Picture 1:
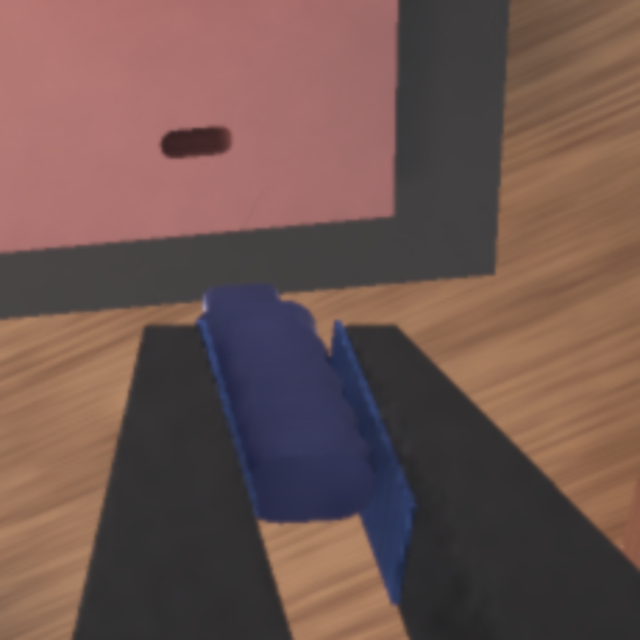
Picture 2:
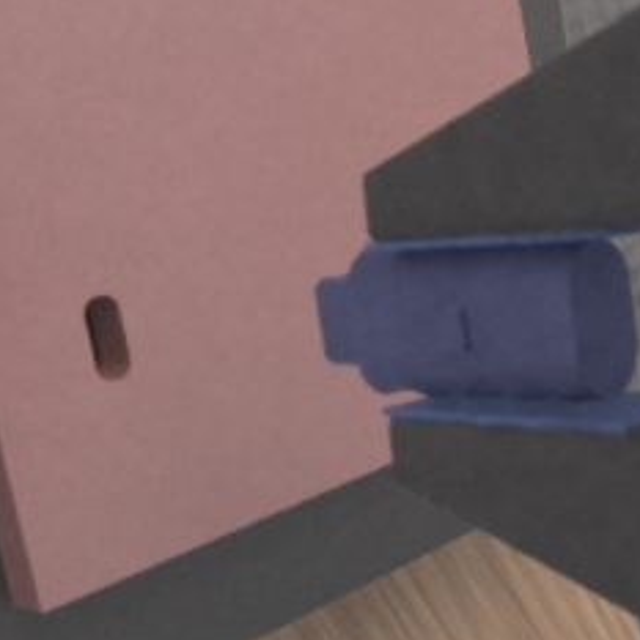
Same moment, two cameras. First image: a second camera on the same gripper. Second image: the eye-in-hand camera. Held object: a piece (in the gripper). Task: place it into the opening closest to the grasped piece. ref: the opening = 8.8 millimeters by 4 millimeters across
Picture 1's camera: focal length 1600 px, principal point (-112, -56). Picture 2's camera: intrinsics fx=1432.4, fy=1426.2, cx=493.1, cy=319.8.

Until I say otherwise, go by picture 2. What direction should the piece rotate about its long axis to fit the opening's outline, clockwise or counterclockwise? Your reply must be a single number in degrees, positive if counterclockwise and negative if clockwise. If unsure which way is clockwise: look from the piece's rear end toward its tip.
2
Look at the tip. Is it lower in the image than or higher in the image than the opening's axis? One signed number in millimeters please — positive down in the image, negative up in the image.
-1.9
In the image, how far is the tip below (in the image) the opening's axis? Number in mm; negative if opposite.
-1.9
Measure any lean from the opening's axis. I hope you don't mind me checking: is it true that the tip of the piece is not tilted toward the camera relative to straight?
No
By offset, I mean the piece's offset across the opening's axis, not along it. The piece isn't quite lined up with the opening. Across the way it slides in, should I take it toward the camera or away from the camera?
toward
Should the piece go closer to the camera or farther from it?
Closer
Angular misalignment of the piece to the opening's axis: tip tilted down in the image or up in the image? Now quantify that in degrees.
0°
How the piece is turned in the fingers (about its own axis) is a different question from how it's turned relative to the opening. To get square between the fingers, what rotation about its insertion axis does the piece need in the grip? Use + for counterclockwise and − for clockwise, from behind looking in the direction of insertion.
-4°
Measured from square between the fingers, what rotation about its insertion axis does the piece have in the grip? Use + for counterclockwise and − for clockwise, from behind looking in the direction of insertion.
4°
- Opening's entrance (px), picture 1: (196, 142)
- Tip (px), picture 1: (239, 296)
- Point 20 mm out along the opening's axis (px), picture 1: (228, 237)
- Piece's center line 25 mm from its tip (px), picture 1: (298, 459)
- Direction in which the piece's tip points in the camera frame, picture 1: [0.00, -0.36, 0.93]
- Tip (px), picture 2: (331, 320)
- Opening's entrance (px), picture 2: (107, 338)
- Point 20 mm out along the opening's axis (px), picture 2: (223, 340)
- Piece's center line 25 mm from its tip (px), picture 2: (562, 318)
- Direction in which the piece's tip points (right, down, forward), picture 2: [-0.75, 0.00, 0.67]
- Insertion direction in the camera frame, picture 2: [-0.71, 0.00, 0.70]
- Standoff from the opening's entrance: 33.2 mm
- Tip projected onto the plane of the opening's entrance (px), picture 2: (123, 320)
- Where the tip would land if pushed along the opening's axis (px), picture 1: (184, 128)
